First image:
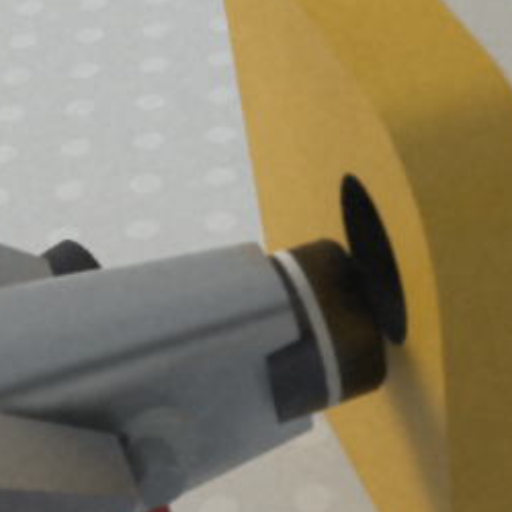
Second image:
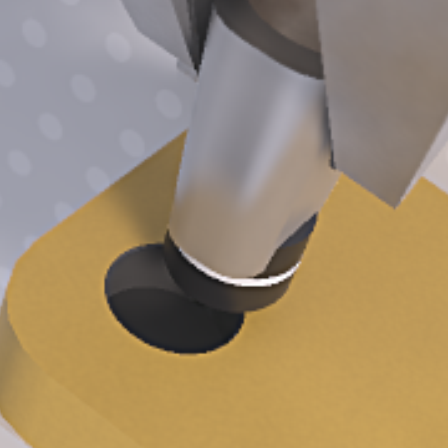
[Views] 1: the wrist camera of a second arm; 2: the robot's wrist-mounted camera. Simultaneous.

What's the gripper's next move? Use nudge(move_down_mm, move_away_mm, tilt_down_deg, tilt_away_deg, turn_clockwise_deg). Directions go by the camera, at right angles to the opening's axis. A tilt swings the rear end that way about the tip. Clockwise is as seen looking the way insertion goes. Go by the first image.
nudge(-3.7, -5.2, -1, 1, 0)
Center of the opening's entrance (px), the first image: [372, 260]
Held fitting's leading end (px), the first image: [355, 312]
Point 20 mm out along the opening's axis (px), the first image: [131, 334]
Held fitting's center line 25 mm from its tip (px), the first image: [63, 412]
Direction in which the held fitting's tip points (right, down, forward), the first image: [0.89, -0.33, 0.31]
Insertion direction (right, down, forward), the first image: [0.90, -0.31, 0.30]
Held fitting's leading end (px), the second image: [226, 265]
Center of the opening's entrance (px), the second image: [175, 297]
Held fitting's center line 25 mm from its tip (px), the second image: [298, 80]
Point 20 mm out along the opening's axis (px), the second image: [234, 155]
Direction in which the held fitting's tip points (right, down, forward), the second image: [-0.33, 0.75, 0.58]
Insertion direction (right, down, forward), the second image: [-0.35, 0.73, 0.59]
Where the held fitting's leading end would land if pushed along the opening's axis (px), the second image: [221, 274]
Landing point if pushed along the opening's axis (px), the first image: [372, 307]
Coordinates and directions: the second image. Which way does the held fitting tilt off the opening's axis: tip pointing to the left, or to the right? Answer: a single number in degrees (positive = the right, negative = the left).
2
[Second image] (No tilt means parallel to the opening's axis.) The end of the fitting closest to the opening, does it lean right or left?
It leans right.
